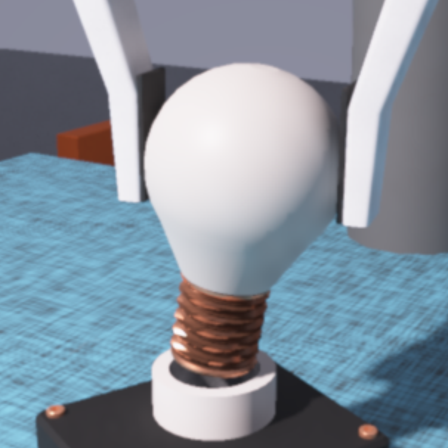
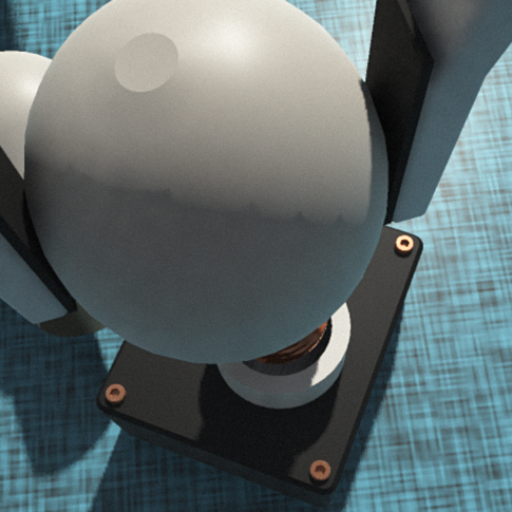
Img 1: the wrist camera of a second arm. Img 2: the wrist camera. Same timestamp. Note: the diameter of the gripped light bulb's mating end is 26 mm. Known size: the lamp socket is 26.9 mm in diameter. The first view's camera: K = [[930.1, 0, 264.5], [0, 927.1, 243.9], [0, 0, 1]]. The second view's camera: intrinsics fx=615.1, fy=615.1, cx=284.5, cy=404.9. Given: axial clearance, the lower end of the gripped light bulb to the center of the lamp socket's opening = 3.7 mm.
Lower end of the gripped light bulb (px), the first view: [212, 356]
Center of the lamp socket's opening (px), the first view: [214, 367]
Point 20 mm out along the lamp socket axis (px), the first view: [214, 303]
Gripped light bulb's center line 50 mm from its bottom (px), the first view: [241, 194]
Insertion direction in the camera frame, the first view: [-0.01, 0.94, 0.33]
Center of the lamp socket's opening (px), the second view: [279, 325]
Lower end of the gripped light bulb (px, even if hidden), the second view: [278, 316]
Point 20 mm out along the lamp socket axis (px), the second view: [276, 289]
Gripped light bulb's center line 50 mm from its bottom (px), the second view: [225, 215]
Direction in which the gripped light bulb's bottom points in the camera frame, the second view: [0.17, 0.20, 0.97]
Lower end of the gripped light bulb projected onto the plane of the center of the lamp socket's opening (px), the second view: [278, 322]
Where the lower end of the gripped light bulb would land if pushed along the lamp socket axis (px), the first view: [212, 368]
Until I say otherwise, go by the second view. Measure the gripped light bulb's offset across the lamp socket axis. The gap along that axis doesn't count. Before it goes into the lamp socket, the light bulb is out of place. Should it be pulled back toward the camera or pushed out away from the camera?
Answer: Pulled back
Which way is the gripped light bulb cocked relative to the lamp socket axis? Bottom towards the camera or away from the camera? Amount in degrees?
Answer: Away, 3 deg
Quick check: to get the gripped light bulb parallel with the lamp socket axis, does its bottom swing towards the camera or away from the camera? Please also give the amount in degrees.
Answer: Towards, 3 deg
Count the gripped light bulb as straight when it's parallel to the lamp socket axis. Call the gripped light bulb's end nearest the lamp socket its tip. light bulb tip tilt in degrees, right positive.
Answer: 9
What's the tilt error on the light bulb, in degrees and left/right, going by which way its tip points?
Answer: 9° right
